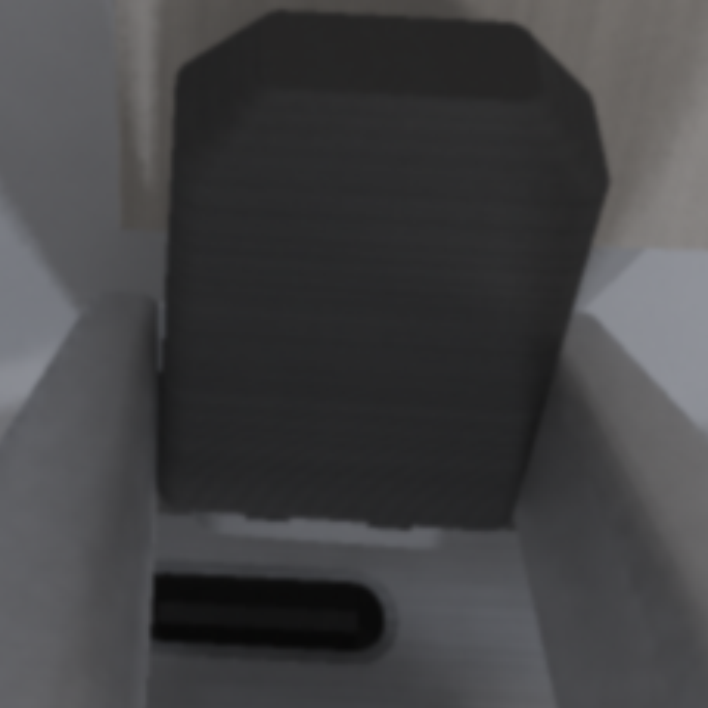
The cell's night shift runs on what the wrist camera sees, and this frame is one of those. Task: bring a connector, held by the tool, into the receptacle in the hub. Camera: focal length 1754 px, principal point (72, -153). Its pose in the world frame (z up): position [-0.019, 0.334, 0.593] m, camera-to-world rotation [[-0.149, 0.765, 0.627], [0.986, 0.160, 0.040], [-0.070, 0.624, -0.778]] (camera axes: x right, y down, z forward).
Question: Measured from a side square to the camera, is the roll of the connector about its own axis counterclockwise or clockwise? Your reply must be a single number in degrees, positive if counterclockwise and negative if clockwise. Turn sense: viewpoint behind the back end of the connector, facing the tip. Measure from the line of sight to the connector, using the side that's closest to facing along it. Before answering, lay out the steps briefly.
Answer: Across its tip, its midline runs from (190, 499) to (458, 517)
Square to the camera, that would run from (193, 478) to (458, 540)
So it's rolled about 10° counterclockwise
=> 10

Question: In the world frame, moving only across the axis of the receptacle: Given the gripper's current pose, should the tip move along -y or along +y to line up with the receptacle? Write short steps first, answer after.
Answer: Move right ≈ -4.3 mm, along [-0.18, 0.98, 0.10]
Move to the far side ≈ -0.3 mm, along [-0.02, 0.10, -0.99]
y: -4.3 × 0.98 + -0.3 × 0.1 = -4.2 mm
=> -y

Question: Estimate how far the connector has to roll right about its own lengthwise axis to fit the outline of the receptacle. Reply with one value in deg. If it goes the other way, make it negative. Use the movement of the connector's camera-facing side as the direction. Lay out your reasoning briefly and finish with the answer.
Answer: Across its tip, its midline runs from (190, 499) to (458, 517)
Matched to the receptacle, that would run from (190, 500) to (457, 517)
So it's rolled about 0°
=> 0

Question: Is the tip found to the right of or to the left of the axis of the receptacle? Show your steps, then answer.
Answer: Tip at (323, 508), receptacle at (257, 611)
Gap along the axis ≈ 15.4 mm
Pushed straight in, it lands at (312, 615)
Its miss has a component of 55.9 px right
Scale that way ≈ 12.95 px/mm
Offset = 55.9 / 12.95 = 4.3 mm
=> right

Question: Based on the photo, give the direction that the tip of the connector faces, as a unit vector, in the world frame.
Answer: [0.99, 0.15, -0.01]

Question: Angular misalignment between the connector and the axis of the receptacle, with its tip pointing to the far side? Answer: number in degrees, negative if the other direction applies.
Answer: 0

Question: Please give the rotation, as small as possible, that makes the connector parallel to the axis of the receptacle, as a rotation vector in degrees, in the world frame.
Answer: [0, -1, 2]

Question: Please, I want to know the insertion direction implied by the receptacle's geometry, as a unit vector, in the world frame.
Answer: [0.98, 0.18, 0.00]

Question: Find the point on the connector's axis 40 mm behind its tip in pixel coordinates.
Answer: (383, 141)

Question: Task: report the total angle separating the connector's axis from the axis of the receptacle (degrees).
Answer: 2 degrees
